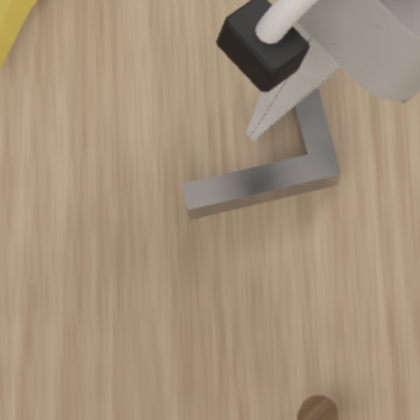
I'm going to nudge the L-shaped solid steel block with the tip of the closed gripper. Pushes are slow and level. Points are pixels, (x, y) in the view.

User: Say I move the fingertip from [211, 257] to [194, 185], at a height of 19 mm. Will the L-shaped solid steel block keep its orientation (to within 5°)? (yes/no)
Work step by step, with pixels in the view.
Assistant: In the view, it goes mostly up.
The center of mass is at [279, 153].
The push's line passes left of the center of mass.
Pushing up, left of the center of mass, turns it clockwise.
Answer: no
